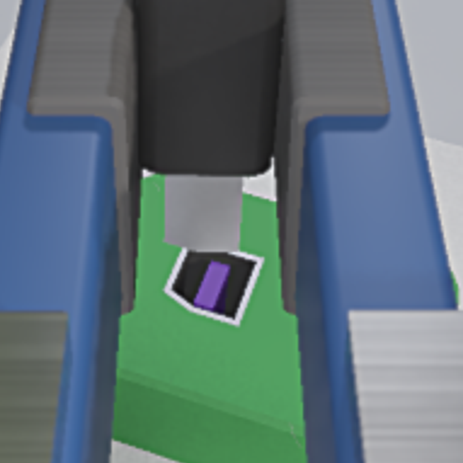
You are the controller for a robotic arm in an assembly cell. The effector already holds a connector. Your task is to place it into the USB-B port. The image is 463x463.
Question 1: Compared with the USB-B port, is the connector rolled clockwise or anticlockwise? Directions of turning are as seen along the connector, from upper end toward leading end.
anticlockwise

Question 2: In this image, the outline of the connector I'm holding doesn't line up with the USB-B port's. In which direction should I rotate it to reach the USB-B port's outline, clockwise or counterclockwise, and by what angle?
Clockwise, 18°.

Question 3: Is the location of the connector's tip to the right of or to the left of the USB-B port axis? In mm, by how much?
left, 1.7 mm

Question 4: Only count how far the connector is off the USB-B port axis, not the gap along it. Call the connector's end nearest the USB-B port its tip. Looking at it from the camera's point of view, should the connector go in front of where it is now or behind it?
behind

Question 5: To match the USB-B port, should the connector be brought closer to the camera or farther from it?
Farther

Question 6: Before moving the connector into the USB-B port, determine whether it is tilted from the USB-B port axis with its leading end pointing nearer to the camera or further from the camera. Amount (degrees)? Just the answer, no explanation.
nearer, 5 degrees

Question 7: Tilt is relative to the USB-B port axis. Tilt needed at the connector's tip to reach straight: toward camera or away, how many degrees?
Away, 5°

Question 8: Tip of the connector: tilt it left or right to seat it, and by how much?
Left by 2°

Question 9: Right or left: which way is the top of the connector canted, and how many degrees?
Left, 2 degrees
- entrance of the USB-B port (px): (212, 279)
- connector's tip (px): (201, 224)
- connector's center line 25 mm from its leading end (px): (210, 21)
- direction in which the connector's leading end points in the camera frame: [-0.03, 0.82, 0.58]
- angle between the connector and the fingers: 91 degrees
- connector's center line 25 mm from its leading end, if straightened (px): (217, 37)
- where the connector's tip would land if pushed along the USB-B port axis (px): (192, 331)
